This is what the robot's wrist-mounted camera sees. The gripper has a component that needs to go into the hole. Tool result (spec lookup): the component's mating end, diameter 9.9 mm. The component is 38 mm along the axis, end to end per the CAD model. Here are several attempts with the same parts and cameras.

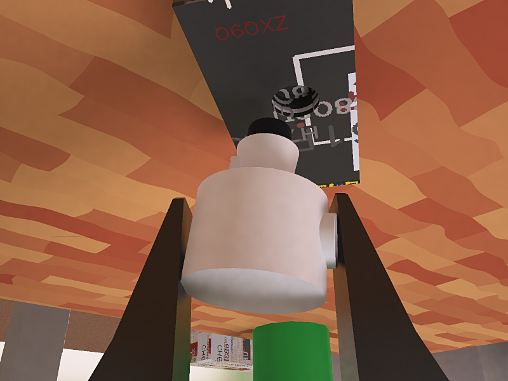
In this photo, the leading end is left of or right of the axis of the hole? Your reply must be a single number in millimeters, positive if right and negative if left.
-6
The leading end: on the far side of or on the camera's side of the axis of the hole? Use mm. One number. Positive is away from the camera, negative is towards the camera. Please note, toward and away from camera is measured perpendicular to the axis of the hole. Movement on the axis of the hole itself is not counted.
1
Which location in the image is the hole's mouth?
[295, 102]

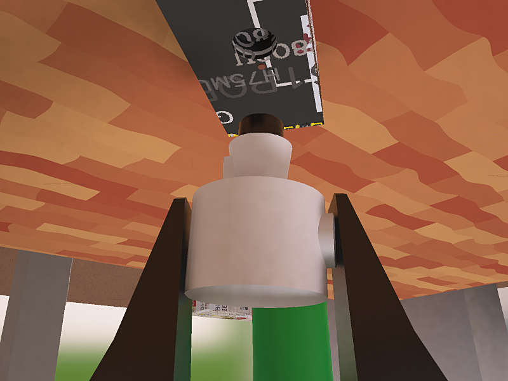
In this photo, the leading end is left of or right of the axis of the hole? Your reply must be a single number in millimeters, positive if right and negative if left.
1
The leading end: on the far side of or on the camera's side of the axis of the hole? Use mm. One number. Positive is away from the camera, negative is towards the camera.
-2
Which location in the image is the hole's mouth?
[254, 44]

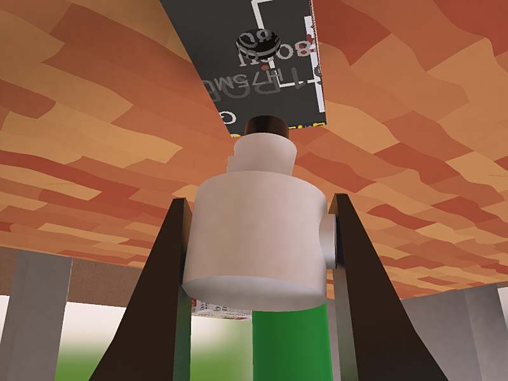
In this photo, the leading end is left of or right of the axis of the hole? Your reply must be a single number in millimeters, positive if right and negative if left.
1
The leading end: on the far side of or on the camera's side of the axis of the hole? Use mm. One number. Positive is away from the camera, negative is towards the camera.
-1
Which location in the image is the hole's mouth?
[258, 45]

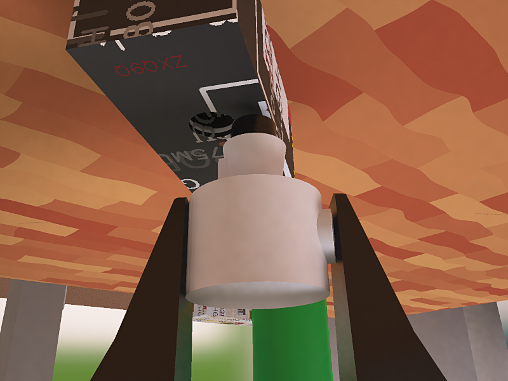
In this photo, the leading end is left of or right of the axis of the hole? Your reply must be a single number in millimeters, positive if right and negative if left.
9
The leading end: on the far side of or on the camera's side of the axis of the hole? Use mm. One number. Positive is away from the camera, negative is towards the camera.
-5
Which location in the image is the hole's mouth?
[212, 125]

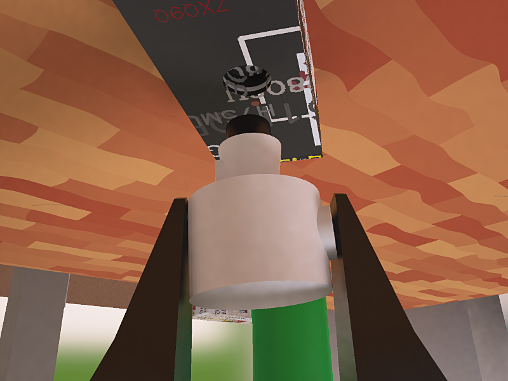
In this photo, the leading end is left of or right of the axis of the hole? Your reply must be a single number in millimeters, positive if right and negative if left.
0
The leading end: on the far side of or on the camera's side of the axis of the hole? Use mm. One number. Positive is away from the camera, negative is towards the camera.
2
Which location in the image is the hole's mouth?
[247, 81]

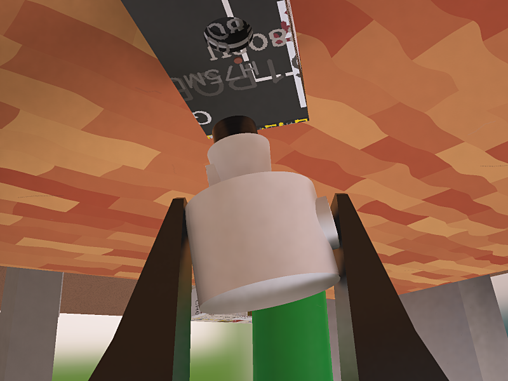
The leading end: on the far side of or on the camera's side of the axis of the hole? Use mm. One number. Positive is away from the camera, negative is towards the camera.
7
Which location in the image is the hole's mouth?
[228, 35]

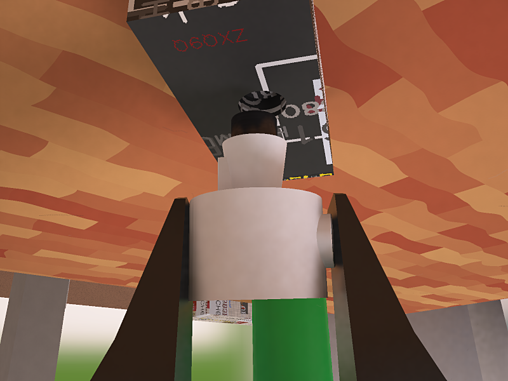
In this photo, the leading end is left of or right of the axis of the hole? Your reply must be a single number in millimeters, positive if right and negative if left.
-2
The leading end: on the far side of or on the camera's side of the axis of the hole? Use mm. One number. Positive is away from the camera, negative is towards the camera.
-5
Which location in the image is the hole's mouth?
[262, 105]

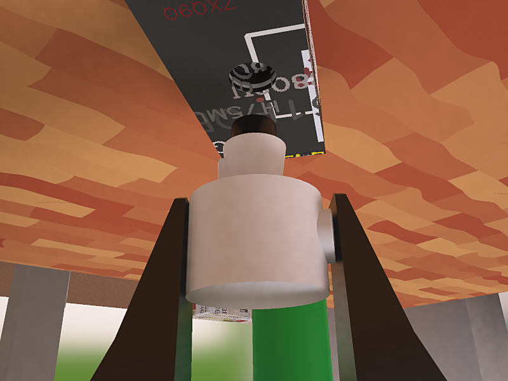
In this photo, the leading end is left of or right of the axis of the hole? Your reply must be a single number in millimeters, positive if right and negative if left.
0
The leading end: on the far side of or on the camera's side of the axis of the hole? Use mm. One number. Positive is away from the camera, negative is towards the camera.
0
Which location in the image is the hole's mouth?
[252, 78]
